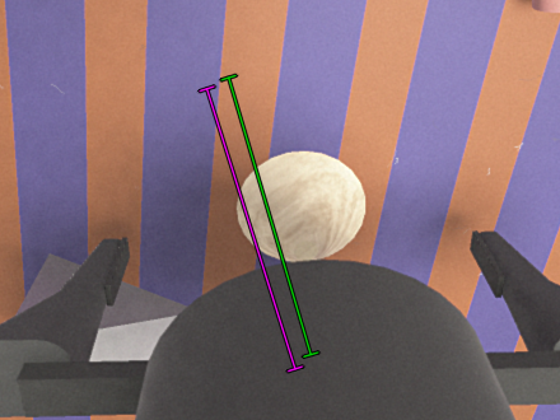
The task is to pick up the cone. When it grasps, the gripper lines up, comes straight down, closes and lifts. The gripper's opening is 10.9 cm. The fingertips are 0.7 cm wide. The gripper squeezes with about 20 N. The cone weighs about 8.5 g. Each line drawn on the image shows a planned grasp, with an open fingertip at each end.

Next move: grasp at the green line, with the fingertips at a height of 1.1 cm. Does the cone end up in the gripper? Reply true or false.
false
